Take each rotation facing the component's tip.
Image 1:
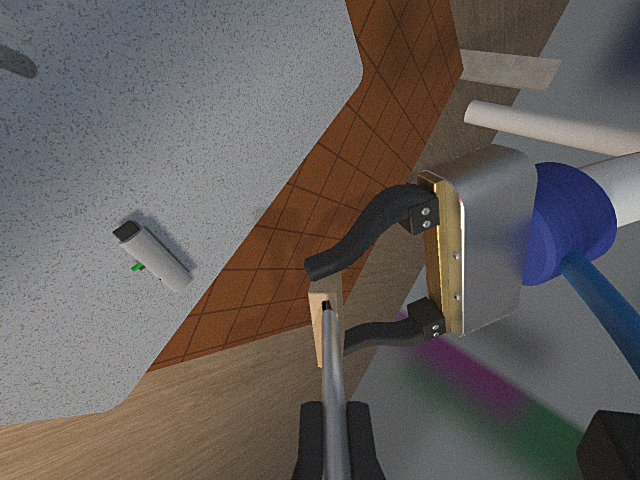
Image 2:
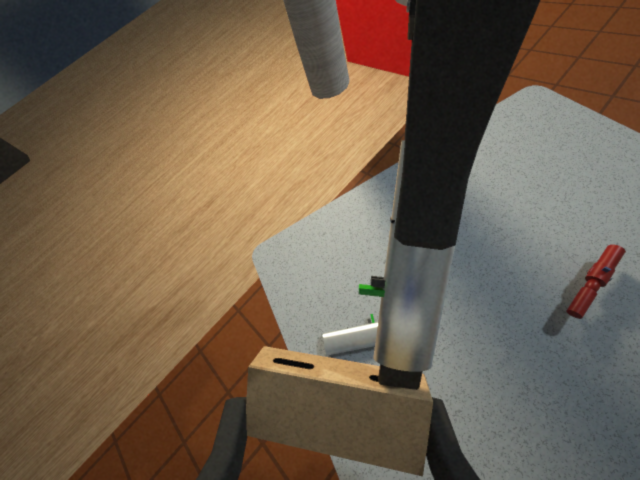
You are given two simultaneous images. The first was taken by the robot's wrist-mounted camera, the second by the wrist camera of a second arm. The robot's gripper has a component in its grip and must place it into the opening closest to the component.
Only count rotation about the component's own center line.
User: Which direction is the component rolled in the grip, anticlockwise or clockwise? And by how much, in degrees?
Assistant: Clockwise, 9 degrees

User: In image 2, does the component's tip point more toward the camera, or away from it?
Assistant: Away
